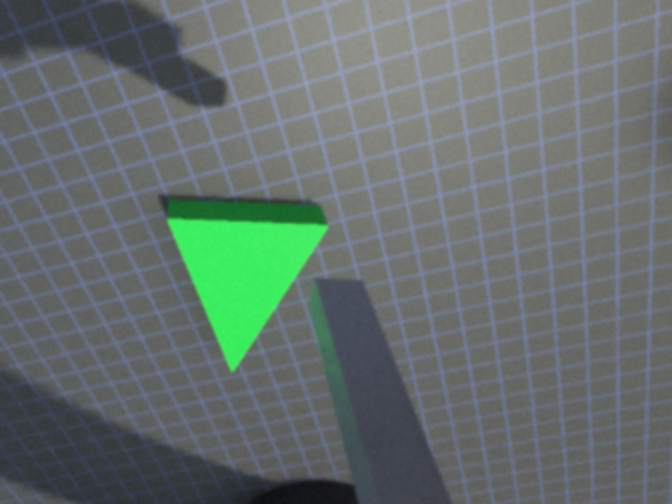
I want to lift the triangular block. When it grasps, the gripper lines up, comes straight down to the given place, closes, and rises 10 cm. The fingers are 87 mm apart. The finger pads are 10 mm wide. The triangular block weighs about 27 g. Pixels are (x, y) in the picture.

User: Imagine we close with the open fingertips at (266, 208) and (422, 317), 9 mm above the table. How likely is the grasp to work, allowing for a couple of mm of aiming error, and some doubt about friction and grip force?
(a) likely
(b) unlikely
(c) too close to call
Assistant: b
